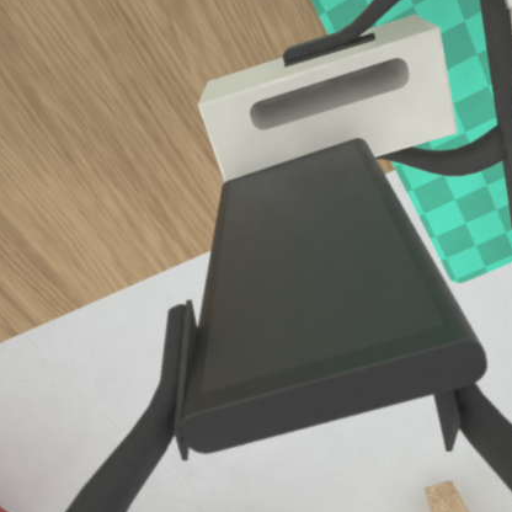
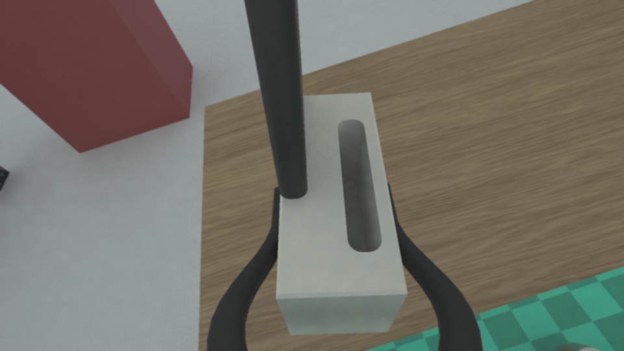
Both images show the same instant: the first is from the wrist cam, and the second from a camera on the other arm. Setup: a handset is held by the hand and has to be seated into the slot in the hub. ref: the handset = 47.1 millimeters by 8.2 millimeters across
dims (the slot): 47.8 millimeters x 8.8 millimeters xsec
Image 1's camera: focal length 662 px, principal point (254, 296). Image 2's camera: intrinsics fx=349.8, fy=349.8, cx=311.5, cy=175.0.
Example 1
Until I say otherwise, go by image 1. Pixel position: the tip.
(294, 171)
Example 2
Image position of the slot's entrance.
(328, 95)
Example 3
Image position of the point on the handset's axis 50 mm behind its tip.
(303, 231)
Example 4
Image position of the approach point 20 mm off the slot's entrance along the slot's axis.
(334, 110)
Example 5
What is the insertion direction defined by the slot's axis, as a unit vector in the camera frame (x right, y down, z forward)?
[0.02, -0.47, 0.88]
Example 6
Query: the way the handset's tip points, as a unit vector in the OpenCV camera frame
[0.01, -0.46, 0.89]
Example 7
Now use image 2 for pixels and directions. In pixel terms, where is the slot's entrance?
(357, 176)
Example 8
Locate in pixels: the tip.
(292, 136)
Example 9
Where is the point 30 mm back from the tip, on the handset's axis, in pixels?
(283, 55)
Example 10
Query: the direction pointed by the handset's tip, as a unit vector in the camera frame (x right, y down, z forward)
[0.03, 0.59, 0.81]
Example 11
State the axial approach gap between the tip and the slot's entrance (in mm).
1 mm
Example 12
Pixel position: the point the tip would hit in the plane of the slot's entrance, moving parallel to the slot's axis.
(292, 139)
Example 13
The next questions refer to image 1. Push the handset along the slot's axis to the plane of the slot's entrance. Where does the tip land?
(294, 170)
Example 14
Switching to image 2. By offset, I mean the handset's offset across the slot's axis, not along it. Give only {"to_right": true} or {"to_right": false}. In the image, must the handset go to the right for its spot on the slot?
{"to_right": true}
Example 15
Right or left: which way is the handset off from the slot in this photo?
It's off to the left.
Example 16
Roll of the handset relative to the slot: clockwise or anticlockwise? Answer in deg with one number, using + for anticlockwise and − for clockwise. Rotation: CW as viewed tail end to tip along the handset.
1
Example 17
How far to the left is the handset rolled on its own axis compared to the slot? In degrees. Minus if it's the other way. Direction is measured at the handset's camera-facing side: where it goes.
-1
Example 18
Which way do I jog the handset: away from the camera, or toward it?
toward
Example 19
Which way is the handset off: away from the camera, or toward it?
away
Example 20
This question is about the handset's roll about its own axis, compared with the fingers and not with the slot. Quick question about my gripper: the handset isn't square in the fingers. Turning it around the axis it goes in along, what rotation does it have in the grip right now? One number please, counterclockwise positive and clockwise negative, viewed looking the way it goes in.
15°
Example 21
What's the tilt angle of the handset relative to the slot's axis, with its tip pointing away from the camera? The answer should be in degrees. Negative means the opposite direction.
1
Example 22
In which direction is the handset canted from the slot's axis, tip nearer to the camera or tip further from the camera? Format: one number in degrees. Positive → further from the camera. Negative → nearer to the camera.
1
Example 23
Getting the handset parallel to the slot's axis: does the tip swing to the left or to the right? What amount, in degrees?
Right, 1°
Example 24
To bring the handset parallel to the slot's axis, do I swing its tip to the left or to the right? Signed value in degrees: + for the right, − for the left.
1
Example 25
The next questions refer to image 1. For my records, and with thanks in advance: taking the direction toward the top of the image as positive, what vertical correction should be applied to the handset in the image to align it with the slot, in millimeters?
+23 mm
